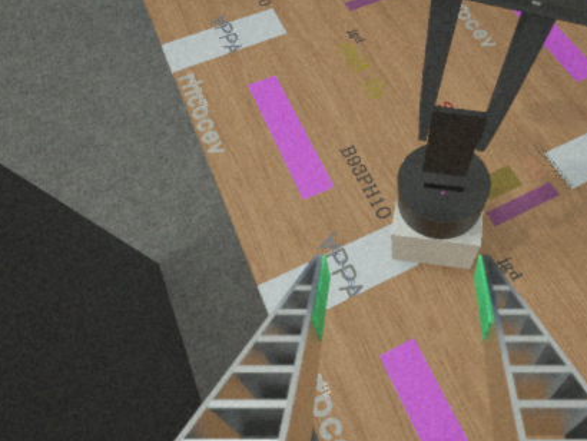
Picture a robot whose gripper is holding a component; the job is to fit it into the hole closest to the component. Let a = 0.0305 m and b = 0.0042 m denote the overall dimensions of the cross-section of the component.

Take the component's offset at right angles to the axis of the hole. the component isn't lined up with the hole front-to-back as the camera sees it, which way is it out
forward, toward the camera
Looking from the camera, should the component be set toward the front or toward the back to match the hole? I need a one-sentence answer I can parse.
It should be set toward the back.
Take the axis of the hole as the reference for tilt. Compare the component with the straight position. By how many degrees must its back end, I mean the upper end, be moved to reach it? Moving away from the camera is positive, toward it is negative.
-5°
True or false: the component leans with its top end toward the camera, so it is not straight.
False
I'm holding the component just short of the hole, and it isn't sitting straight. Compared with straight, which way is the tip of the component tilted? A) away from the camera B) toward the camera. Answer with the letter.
B
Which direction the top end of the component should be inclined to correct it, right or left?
It should be inclined to the left.
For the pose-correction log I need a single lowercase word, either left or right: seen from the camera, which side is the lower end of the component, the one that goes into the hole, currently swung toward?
left
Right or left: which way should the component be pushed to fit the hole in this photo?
It should be pushed to the right.
